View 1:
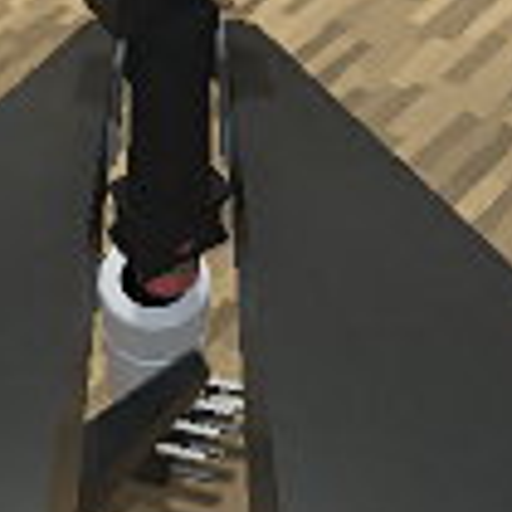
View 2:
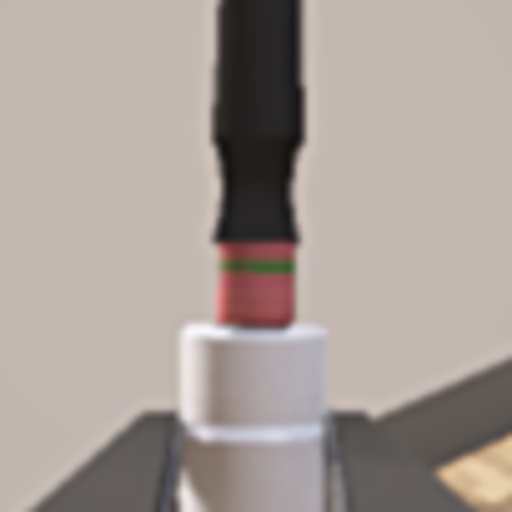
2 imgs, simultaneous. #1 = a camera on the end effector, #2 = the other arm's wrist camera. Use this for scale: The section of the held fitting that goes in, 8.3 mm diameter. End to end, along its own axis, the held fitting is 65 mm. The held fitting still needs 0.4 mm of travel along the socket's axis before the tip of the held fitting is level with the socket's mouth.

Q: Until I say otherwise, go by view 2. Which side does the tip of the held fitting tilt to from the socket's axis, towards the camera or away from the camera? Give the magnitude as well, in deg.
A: 1° towards

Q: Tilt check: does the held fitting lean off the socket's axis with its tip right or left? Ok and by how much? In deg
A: 0°

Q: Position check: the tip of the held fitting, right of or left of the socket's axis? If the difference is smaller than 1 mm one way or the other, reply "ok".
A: ok

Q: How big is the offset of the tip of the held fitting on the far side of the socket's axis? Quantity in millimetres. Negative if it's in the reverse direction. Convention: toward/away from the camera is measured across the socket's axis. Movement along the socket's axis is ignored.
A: 2.0

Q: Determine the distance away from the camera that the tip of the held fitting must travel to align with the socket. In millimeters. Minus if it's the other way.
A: -2.0

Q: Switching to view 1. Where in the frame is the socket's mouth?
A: (154, 278)

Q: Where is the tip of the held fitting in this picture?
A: (167, 270)

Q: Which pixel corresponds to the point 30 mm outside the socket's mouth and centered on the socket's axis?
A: (151, 140)

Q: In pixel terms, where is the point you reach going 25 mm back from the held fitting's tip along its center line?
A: (169, 158)

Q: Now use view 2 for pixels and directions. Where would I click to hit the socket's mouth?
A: (254, 329)

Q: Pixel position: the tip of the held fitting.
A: (256, 324)

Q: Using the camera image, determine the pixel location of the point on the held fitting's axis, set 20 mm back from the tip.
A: (258, 133)

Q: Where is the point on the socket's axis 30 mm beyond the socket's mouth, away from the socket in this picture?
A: (256, 39)

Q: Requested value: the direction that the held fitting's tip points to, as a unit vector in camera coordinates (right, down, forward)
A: [-0.01, 1.00, -0.06]

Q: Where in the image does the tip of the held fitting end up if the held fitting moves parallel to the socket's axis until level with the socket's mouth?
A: (256, 328)

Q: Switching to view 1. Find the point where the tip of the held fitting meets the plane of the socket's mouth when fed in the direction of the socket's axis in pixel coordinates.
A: (167, 272)
